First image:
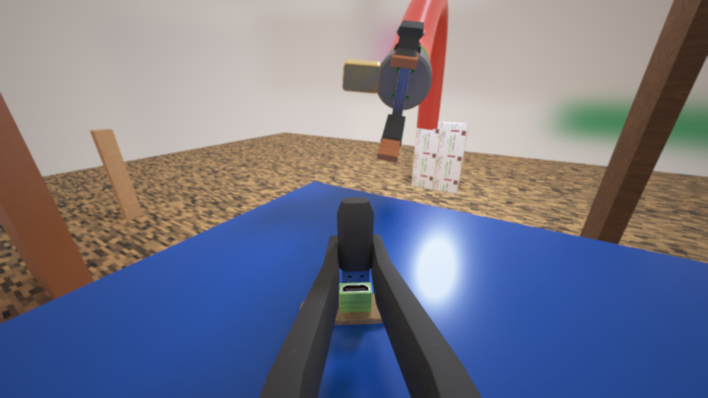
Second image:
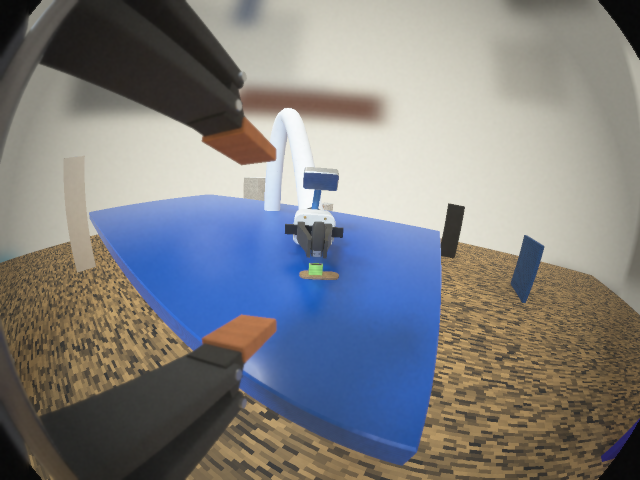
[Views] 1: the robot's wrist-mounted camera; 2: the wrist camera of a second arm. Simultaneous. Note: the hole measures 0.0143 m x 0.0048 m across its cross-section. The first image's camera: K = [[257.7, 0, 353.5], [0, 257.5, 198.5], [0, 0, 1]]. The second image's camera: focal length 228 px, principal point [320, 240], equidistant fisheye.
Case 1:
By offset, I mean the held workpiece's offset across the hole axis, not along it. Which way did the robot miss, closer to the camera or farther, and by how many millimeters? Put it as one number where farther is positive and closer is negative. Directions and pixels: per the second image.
+4.3 mm
